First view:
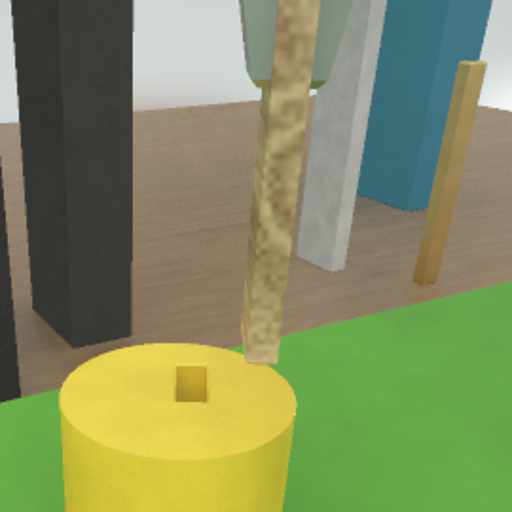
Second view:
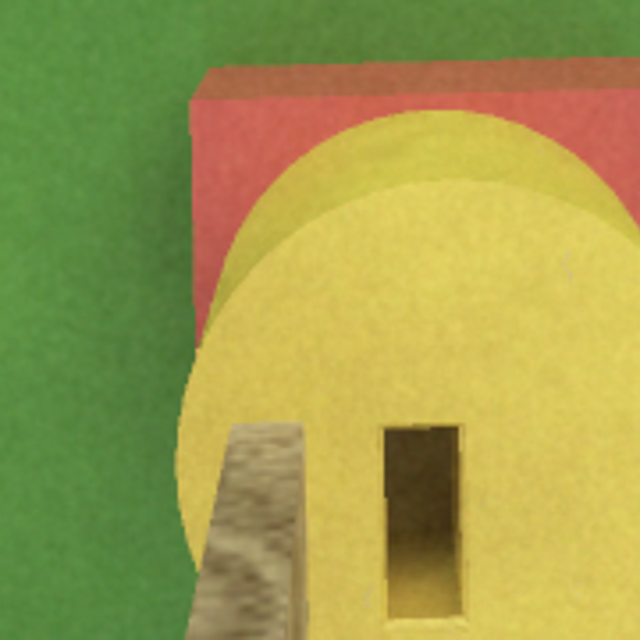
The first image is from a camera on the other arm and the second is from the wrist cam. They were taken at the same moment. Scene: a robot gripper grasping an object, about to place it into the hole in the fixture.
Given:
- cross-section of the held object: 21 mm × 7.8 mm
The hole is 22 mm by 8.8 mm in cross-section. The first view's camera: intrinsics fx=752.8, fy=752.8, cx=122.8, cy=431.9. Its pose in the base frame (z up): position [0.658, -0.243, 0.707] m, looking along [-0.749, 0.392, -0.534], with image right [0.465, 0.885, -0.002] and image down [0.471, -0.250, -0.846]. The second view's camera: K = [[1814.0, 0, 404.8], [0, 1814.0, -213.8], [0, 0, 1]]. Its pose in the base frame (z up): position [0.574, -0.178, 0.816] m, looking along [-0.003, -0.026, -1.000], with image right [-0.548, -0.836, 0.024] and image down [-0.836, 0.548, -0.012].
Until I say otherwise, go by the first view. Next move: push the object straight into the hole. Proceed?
No. Move the object 17.2 mm left and 5.8 mm to the far side. Then push it straight in.
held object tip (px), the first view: (257, 348)
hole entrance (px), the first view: (191, 381)
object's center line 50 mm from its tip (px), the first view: (278, 149)
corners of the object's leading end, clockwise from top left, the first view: (244, 332), (266, 333), (272, 365), (248, 364)
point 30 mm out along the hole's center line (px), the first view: (196, 280)
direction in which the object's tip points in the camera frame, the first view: [0.00, 0.85, 0.53]
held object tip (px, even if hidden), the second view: (270, 517)
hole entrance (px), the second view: (423, 525)
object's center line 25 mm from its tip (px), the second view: (256, 622)
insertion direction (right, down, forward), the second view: [-0.02, 0.01, 1.00]
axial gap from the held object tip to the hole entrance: 14.4 mm
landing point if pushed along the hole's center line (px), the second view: (276, 468)
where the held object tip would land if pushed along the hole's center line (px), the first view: (252, 395)
